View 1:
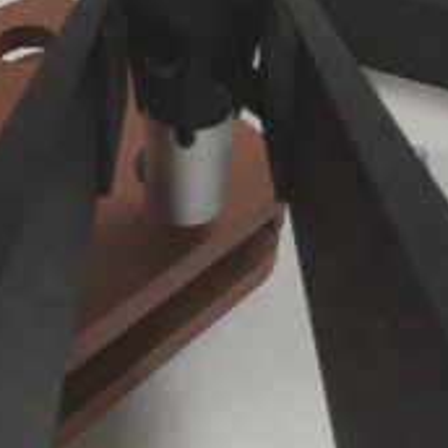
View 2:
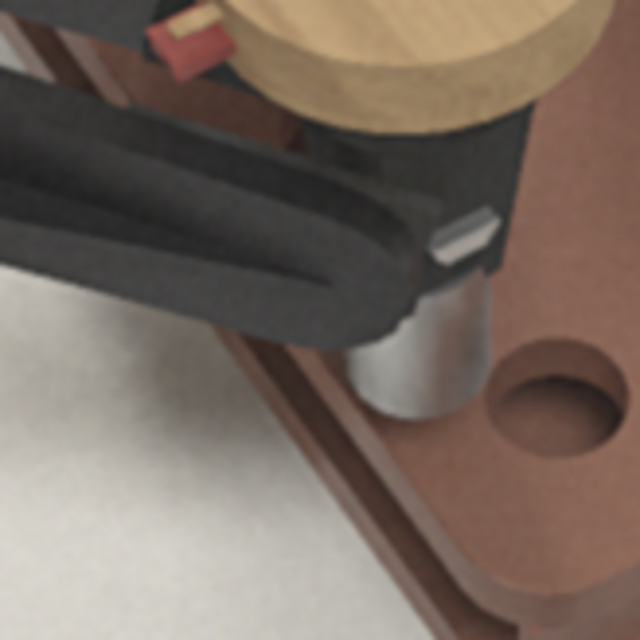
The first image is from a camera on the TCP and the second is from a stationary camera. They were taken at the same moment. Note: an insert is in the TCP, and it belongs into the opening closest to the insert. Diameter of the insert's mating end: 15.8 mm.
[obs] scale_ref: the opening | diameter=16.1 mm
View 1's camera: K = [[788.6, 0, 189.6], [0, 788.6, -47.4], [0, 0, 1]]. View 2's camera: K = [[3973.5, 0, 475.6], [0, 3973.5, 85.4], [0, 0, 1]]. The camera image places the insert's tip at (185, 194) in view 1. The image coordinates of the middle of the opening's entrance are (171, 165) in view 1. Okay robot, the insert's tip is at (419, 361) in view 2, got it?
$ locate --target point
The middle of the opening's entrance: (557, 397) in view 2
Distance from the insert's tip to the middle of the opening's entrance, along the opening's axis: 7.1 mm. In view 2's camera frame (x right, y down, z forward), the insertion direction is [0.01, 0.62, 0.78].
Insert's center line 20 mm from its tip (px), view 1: (188, 113)
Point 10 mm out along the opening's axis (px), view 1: (172, 129)
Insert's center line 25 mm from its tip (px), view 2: (414, 224)
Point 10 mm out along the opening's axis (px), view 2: (558, 345)
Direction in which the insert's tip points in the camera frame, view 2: [0.01, 0.62, 0.78]
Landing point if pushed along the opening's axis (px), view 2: (420, 398)
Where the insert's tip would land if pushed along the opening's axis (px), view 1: (184, 220)

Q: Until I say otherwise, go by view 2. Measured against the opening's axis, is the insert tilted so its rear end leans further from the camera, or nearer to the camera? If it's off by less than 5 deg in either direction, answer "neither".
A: neither

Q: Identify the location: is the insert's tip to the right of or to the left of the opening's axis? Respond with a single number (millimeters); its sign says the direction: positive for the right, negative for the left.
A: -15

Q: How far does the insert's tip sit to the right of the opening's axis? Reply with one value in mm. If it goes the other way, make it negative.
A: -15
